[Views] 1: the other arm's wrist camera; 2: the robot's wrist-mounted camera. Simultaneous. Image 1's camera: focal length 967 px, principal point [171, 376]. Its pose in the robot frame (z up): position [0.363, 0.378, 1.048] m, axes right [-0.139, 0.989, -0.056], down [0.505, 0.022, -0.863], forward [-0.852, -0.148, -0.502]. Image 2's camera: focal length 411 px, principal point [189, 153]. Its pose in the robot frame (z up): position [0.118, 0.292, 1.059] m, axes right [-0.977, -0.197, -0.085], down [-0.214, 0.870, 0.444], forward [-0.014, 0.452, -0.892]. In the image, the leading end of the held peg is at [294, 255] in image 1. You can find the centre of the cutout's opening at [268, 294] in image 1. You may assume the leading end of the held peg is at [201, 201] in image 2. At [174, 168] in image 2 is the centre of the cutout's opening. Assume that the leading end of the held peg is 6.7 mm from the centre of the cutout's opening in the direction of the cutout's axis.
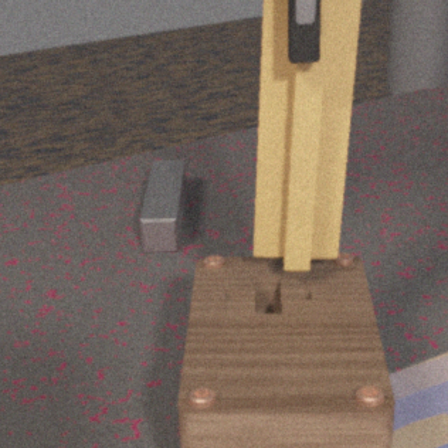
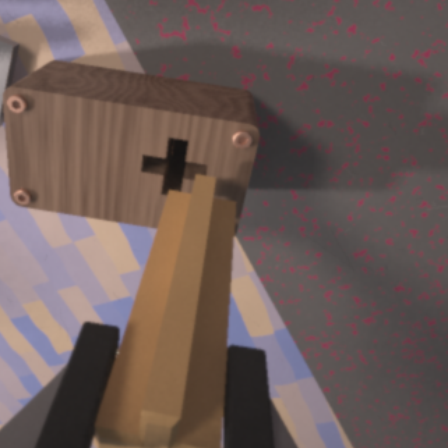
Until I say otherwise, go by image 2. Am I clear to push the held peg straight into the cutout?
No. Swing the held peg's back end 2 deg to the right and 3 deg nearer to the camera, pivoting on its leading end. Move the held peg 1.1 cm to the left and 0.7 cm nearer to the camera. Then slide it straight in.

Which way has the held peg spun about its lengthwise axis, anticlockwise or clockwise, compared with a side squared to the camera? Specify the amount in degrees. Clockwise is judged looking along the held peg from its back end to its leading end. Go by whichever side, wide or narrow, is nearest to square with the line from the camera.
Anticlockwise, 1 deg

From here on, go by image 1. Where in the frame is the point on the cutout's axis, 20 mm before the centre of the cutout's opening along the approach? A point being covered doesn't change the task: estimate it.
[267, 226]

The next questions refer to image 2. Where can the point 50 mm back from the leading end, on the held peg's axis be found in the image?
[179, 321]

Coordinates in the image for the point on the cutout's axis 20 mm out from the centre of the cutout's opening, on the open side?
[166, 199]

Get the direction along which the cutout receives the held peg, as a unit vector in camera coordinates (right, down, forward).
[0.08, -0.44, 0.89]

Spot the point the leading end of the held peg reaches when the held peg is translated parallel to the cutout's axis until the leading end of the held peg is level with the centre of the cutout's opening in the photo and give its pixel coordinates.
[202, 191]

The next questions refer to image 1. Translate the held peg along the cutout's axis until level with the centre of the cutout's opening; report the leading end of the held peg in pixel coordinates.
[294, 277]
